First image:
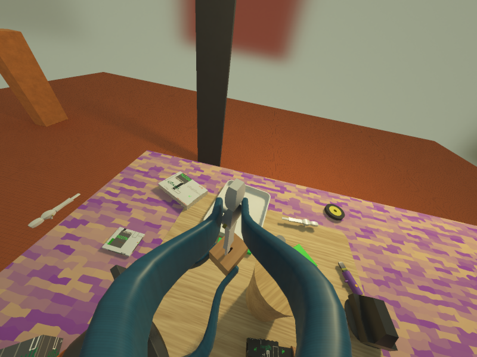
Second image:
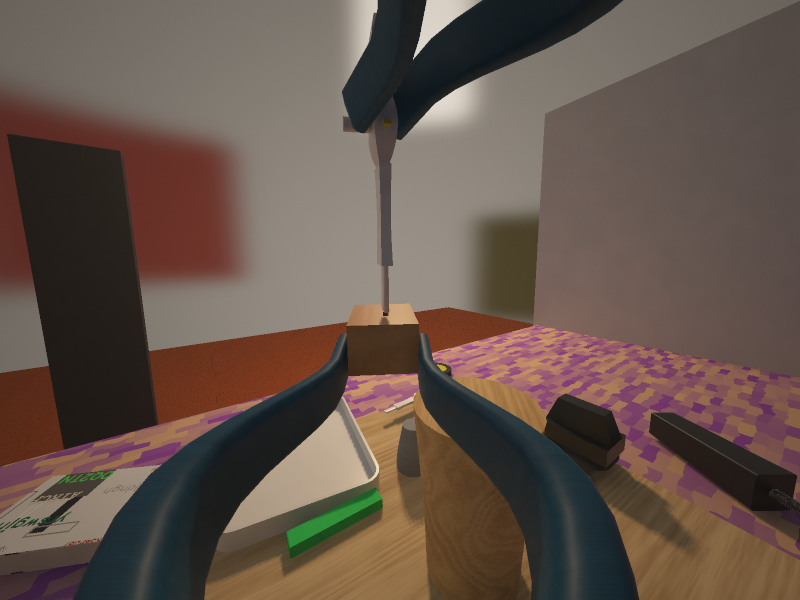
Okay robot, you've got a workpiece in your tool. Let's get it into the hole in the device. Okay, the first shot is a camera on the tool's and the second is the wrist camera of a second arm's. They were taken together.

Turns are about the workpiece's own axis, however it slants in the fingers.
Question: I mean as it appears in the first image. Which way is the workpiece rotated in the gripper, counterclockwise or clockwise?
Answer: clockwise
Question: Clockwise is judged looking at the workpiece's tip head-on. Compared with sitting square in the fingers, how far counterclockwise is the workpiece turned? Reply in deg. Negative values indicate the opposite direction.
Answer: 31
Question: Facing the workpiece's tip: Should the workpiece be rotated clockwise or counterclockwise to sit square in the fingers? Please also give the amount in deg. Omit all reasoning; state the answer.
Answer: clockwise, 31°
